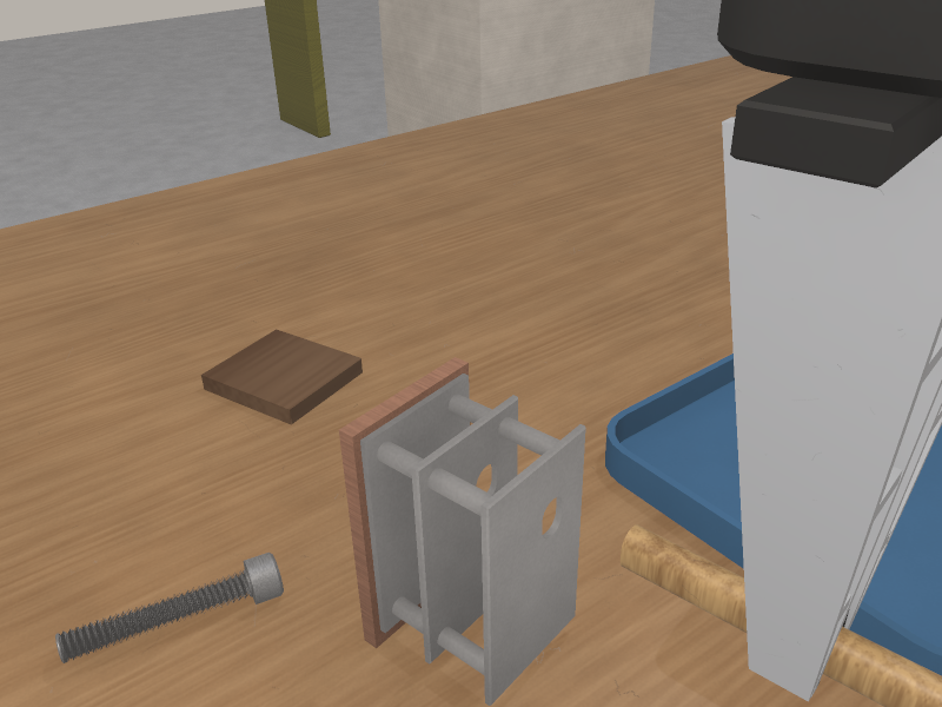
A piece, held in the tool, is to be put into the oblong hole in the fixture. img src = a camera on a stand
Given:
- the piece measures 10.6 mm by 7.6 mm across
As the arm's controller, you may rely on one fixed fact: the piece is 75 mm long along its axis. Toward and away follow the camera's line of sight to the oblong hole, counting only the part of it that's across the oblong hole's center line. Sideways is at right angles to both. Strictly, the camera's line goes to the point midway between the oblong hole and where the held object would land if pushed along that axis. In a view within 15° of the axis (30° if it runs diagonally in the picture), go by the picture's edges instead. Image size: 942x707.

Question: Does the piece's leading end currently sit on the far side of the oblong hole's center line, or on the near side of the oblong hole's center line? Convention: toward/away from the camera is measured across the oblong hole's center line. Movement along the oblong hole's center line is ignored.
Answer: Far side

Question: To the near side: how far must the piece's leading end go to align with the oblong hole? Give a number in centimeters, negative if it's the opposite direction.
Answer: 0.36

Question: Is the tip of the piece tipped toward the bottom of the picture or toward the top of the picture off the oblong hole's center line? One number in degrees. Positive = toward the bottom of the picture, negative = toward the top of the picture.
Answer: 0

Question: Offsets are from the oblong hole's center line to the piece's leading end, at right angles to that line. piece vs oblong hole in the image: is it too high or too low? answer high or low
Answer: high

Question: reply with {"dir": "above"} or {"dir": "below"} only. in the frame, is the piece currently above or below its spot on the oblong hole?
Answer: {"dir": "above"}
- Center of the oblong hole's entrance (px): [552, 517]
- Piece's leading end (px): [630, 545]
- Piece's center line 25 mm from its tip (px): [736, 600]
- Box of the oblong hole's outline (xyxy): [542, 496, 562, 538]
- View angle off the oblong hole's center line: 65°
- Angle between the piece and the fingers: 90°
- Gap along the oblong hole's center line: 1.79 cm
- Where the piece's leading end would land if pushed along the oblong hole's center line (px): [562, 511]
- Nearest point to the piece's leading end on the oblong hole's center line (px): [620, 553]
